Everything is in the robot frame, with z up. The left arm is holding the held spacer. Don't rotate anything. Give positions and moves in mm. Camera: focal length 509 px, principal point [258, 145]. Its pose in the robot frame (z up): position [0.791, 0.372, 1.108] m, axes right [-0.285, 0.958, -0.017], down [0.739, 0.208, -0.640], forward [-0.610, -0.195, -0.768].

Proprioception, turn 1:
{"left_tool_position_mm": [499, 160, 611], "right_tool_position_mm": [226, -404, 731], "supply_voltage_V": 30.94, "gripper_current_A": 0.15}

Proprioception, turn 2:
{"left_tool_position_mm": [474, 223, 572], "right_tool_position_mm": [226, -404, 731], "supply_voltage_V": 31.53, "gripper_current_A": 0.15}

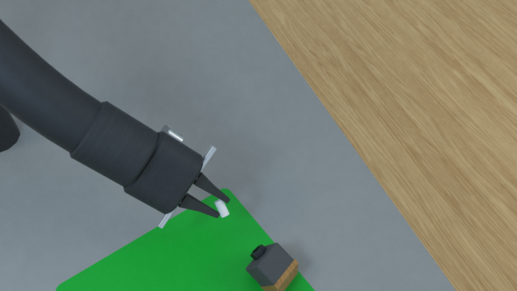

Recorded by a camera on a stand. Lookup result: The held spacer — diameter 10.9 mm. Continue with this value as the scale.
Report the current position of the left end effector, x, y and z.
[474, 223, 572]
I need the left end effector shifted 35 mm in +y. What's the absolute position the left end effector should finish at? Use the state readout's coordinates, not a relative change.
[474, 258, 572]
